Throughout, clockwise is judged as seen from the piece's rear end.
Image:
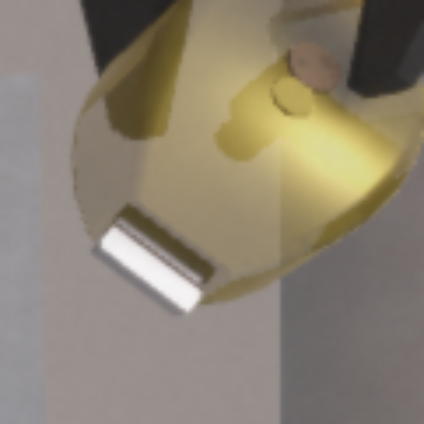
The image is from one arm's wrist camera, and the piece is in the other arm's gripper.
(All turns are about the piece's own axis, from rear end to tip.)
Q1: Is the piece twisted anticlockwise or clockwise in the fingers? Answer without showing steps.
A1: Clockwise
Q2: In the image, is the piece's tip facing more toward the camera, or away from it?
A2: Toward
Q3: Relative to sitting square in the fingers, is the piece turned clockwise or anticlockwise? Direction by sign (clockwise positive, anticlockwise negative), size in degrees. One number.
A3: 29
